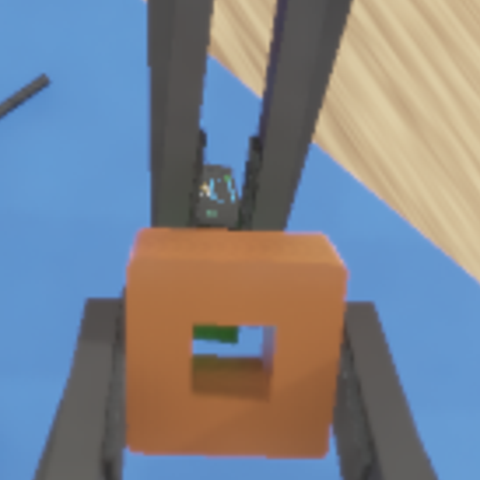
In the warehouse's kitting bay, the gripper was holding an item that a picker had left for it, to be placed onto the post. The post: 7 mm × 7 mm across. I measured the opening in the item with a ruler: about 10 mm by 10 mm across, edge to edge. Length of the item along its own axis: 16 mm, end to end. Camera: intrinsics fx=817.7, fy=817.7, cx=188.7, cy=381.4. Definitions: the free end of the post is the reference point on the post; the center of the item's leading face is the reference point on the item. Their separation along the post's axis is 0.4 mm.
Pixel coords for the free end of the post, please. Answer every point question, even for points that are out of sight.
(216, 320)
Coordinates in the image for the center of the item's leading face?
(227, 321)
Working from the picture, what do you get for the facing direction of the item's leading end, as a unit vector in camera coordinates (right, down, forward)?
[0.00, -0.40, 0.92]
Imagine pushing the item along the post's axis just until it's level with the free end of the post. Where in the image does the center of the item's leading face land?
(227, 320)
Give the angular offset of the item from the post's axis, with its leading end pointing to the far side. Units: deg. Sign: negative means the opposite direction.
1
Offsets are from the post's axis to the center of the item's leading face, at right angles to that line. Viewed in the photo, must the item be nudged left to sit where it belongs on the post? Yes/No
Yes
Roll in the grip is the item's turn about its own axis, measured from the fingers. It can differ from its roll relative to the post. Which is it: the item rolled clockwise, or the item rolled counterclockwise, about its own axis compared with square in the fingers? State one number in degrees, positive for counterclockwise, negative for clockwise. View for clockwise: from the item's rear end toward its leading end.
-1
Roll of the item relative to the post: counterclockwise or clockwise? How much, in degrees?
Counterclockwise, 6°
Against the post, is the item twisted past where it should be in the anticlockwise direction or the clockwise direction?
anticlockwise
